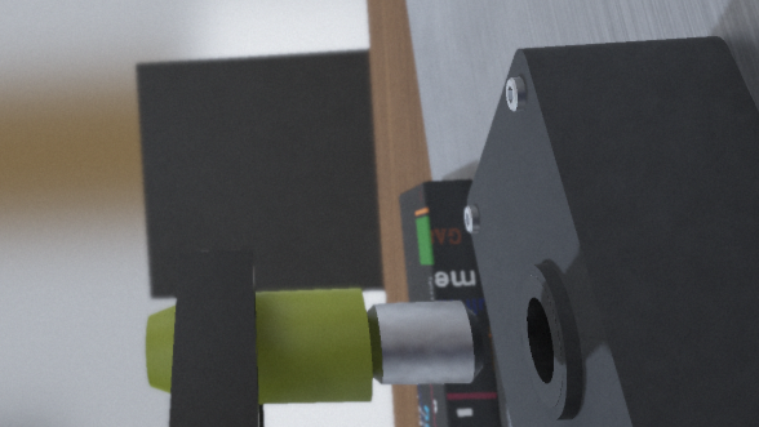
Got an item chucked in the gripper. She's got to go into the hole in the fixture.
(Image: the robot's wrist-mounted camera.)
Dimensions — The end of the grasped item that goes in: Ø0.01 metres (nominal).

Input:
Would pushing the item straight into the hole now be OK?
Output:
Yes. It's lined up and straight, so guide it straight in.
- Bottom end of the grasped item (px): (476, 340)
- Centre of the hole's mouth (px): (540, 339)
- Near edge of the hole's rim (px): (552, 339)
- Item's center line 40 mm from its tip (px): (166, 350)
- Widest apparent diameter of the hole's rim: 87 px
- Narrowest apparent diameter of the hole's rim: 23 px
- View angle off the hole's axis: 75°
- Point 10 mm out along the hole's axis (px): (459, 342)
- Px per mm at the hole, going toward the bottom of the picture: 8.4
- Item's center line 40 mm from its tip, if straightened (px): (166, 349)
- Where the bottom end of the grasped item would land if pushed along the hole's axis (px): (539, 339)
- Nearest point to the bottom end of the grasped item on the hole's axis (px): (476, 341)
